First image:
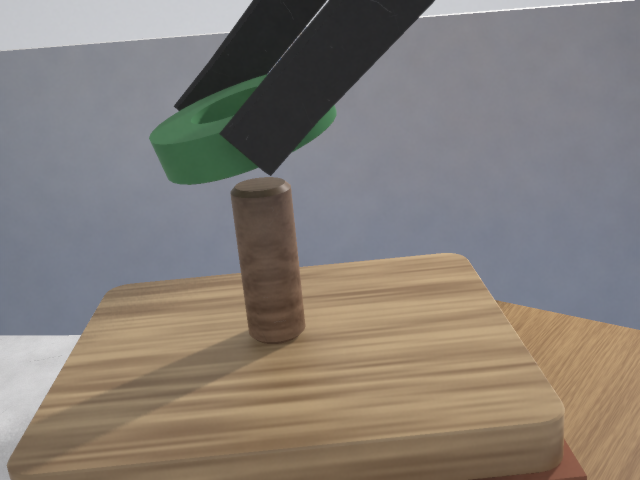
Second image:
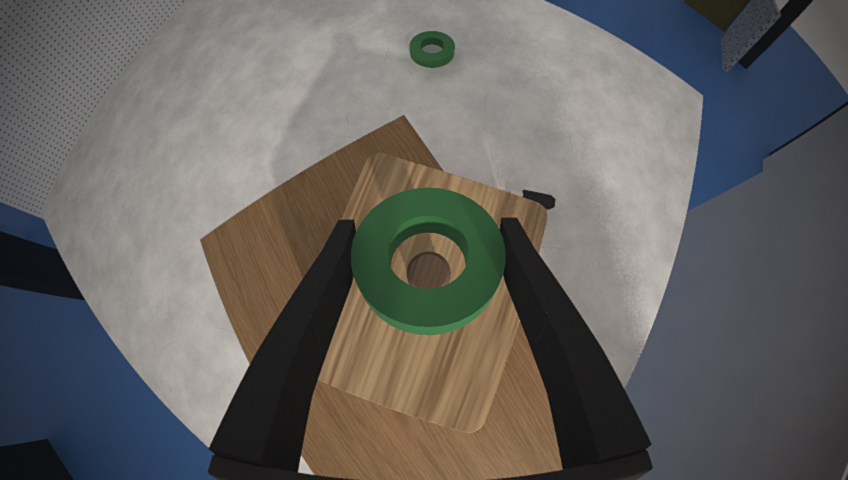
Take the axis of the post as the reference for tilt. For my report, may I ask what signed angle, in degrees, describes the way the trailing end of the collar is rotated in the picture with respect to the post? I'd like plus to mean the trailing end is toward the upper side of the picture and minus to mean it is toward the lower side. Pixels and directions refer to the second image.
+15°

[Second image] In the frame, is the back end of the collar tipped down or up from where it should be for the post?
up

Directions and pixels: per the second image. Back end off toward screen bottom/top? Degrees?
Toward screen top, 15°

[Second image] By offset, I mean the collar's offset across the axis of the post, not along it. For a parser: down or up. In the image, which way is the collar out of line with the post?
up
